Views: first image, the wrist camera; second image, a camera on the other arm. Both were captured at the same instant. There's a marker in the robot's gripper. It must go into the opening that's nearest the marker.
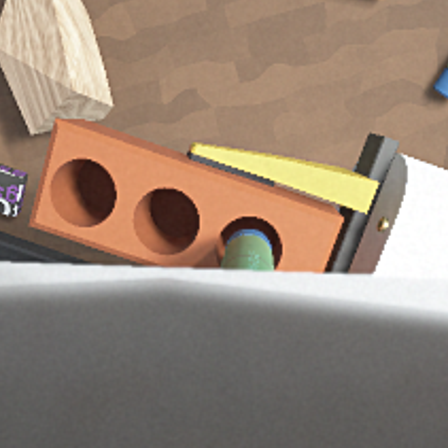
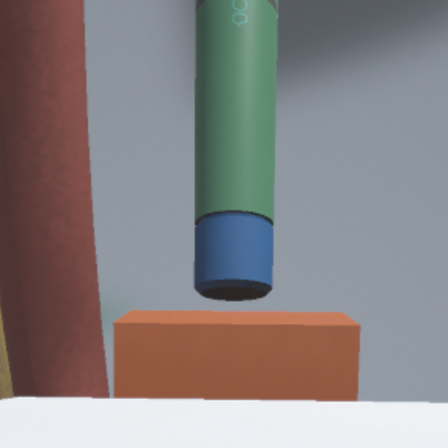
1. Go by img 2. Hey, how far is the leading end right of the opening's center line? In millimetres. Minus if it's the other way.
0.5
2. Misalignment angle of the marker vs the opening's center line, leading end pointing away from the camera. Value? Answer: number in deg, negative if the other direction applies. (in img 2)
0
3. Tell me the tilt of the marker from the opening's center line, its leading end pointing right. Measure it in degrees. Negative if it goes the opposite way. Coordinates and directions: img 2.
0
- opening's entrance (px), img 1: (248, 250)
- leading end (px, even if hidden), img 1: (248, 251)
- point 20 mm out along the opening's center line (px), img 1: (248, 261)
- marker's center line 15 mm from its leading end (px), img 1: (247, 261)
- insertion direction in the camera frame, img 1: [0.06, -0.32, 0.95]
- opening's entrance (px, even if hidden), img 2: (229, 333)
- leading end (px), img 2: (233, 294)
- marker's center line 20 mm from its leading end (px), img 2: (234, 173)
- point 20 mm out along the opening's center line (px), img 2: (231, 214)
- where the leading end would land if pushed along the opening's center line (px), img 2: (232, 334)
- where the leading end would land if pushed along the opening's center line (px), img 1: (248, 248)
